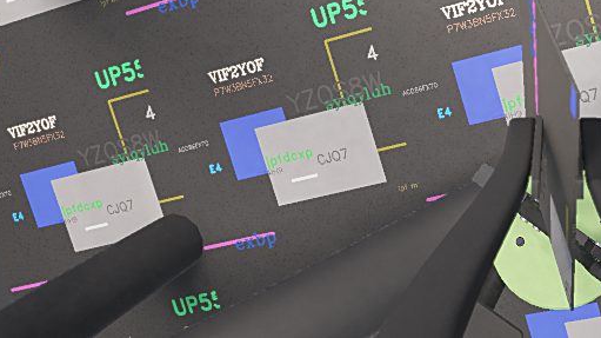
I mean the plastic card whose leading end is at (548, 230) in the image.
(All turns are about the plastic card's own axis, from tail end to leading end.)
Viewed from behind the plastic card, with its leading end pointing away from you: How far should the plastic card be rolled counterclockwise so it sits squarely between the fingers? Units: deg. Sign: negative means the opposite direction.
-16
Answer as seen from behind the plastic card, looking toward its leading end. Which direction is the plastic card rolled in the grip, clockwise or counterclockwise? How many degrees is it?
Counterclockwise, 16°
